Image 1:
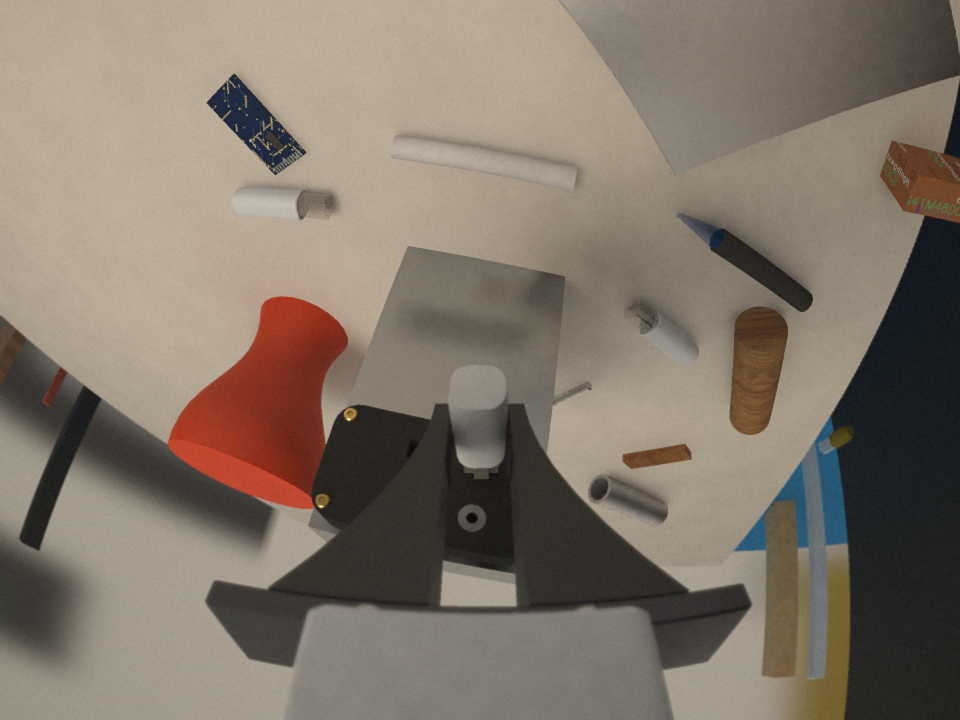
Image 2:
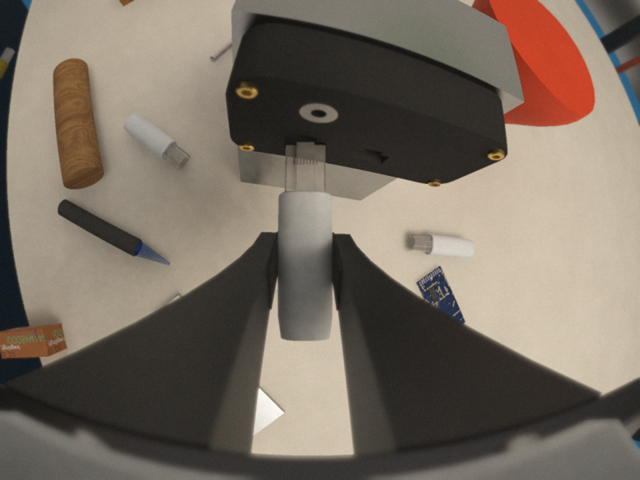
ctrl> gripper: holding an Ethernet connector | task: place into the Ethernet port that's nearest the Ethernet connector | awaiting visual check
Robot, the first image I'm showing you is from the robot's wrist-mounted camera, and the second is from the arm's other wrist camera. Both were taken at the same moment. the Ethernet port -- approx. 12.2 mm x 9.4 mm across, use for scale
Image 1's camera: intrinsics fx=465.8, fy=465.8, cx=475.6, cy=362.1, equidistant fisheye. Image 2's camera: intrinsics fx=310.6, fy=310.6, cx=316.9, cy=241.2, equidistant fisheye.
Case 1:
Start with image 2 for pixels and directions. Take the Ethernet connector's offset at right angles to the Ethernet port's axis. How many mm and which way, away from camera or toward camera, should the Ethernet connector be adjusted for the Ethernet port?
1.1 mm away from the camera.
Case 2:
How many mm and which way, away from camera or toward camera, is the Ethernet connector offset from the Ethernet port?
1.1 mm toward the camera.
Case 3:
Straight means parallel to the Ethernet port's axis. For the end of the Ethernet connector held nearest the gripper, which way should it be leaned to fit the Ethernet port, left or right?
left
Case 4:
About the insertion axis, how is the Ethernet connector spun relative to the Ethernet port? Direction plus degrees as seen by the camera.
CCW 10°
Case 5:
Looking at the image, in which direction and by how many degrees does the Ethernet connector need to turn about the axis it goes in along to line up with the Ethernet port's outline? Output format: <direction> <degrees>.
clockwise 10
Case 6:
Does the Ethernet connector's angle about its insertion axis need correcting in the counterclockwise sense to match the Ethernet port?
No.
